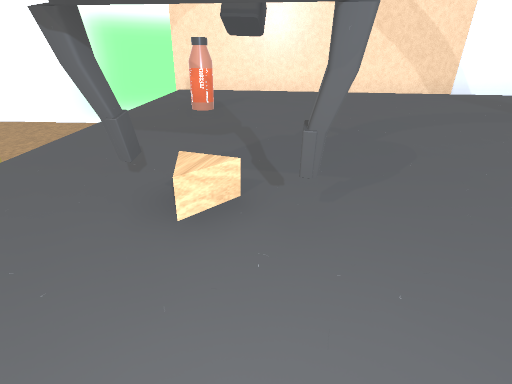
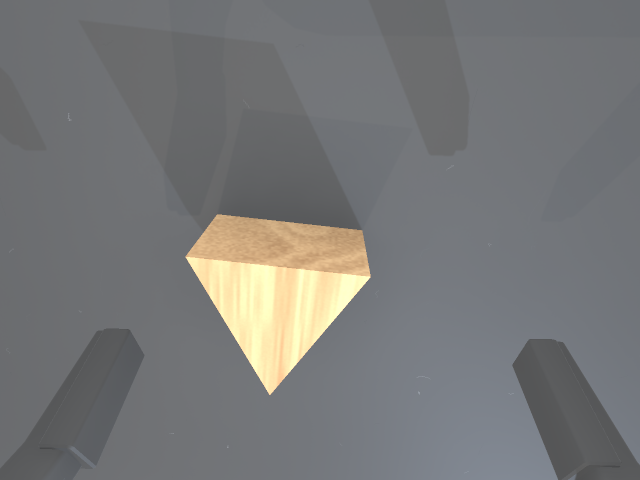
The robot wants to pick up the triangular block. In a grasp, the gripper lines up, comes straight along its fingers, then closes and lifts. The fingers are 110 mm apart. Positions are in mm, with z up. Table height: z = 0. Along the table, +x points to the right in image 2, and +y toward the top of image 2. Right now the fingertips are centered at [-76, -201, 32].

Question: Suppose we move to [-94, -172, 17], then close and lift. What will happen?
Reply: It's held firmly, and lifts cleanly.

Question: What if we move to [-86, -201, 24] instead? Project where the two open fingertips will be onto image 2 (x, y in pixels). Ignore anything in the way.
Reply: [121, 322] and [473, 331]

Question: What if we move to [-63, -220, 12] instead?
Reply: [211, 344] and [517, 351]
